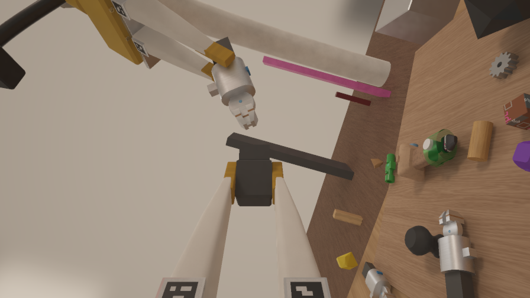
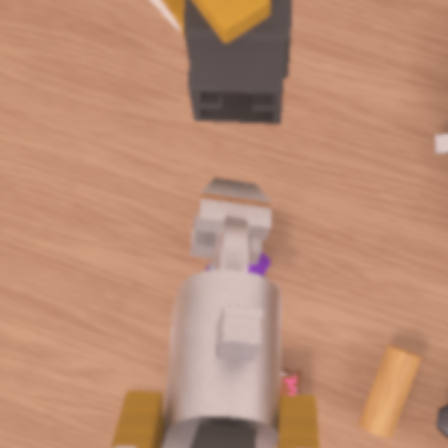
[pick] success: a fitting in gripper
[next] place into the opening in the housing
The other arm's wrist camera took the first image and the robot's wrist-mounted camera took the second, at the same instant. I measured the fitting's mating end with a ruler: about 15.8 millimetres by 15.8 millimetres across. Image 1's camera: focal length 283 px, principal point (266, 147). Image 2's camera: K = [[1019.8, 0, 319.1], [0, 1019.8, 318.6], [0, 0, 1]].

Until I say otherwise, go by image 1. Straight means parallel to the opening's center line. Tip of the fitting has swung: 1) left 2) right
2
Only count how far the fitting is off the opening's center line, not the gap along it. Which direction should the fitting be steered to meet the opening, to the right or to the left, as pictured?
It should be steered to the right.
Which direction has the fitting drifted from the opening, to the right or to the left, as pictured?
It has drifted to the left.
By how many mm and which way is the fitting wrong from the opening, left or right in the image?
4.6 mm left
